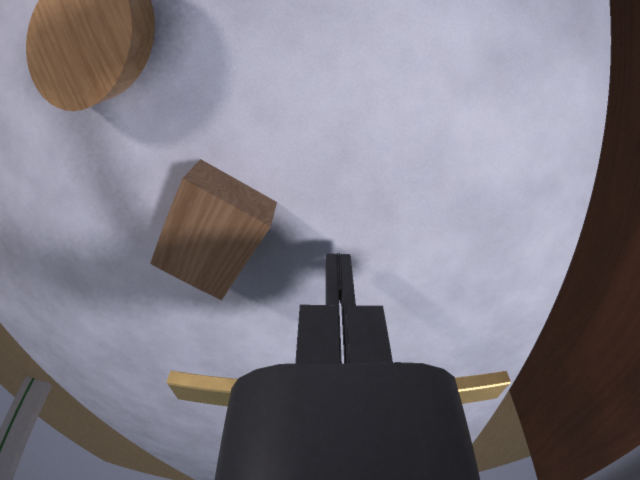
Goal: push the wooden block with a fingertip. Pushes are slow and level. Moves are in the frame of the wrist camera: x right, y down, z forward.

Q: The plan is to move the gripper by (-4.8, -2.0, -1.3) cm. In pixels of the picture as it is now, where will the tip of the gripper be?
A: (240, 219)

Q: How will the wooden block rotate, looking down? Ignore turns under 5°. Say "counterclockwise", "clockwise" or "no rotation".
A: counterclockwise
